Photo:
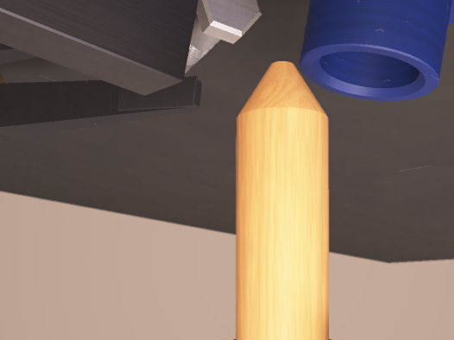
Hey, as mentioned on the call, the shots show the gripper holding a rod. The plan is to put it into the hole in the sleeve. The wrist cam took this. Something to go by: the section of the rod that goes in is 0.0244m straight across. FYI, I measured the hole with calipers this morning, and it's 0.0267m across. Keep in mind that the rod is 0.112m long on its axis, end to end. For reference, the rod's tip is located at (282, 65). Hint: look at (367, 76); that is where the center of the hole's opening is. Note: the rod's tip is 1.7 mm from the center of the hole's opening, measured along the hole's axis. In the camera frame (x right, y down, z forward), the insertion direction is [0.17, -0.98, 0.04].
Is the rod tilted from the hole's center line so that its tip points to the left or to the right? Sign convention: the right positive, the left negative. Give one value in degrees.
-10.0
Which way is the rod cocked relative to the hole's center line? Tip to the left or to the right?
left
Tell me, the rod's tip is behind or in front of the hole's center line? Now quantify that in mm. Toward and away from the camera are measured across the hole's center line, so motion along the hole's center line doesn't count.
2.0 mm in front
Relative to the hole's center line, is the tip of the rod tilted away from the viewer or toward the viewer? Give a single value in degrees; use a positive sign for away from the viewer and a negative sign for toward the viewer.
-1.4
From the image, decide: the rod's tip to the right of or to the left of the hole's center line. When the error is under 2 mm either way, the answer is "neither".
left
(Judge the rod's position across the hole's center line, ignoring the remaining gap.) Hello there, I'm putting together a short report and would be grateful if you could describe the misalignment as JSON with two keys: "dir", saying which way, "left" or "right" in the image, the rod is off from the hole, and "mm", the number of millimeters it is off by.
{"dir": "left", "mm": 22.9}
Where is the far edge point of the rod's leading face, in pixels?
(282, 69)
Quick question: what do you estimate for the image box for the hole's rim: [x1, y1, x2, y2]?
[318, 55, 417, 94]
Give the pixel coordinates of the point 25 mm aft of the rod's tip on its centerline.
(282, 159)
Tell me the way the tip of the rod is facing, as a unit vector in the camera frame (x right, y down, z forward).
[0.00, -1.00, 0.02]
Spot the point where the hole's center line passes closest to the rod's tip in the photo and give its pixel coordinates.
(366, 82)
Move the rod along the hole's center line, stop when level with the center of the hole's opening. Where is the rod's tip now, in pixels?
(283, 59)
